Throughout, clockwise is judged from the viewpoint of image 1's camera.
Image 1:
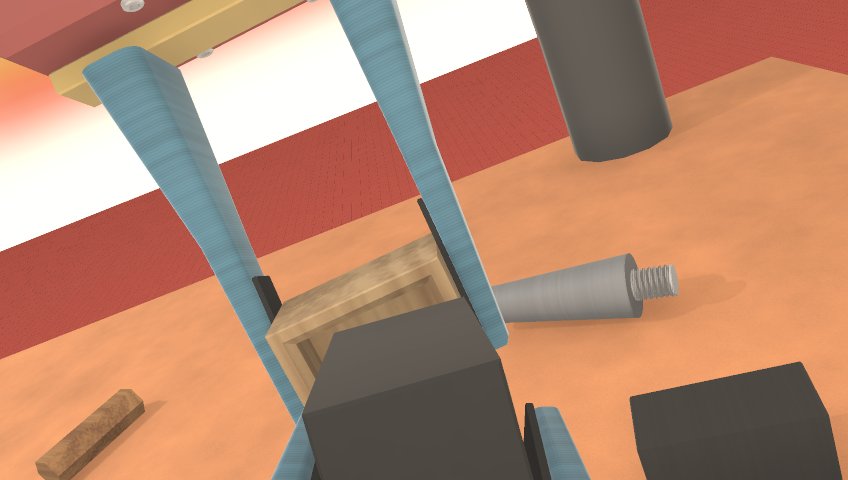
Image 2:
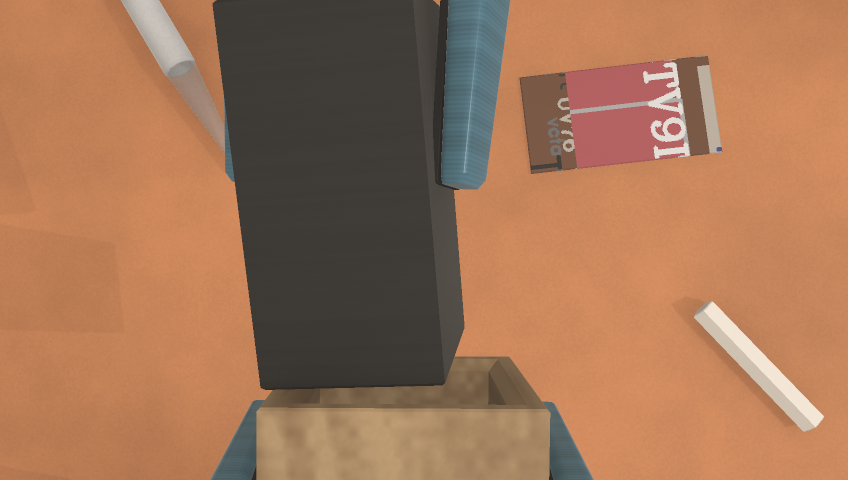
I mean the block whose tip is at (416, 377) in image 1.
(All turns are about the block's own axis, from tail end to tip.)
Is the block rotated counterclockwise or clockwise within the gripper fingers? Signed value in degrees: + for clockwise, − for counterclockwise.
-15
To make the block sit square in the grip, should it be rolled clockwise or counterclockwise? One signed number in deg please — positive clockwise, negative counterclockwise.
15
